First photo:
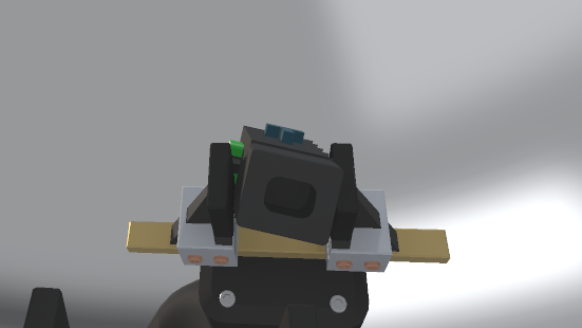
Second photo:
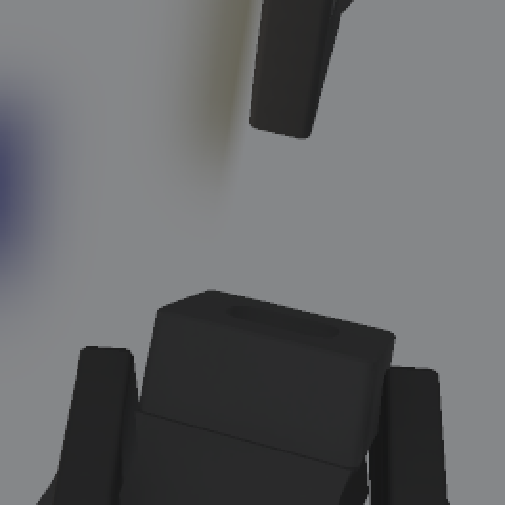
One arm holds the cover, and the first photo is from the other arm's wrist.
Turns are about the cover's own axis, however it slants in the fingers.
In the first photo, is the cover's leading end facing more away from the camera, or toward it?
toward
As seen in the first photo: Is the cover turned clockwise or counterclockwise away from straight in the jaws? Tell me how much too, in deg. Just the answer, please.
clockwise, 14 deg
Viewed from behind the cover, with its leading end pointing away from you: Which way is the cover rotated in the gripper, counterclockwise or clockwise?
counterclockwise
